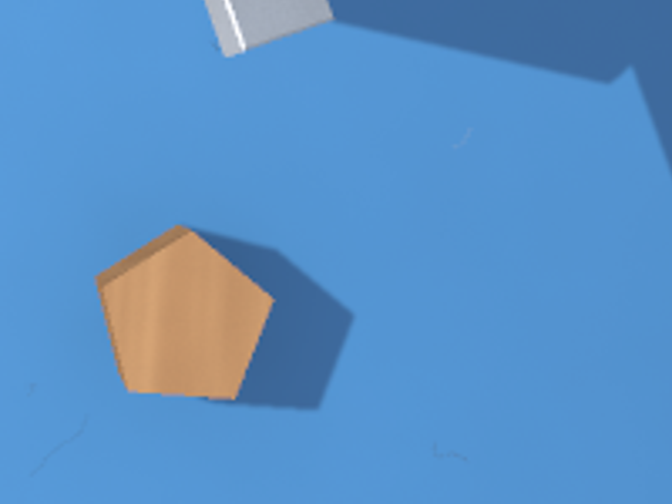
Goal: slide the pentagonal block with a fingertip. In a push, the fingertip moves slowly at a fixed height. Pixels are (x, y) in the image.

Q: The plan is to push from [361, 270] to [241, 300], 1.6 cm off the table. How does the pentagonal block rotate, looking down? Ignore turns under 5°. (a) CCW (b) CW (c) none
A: c
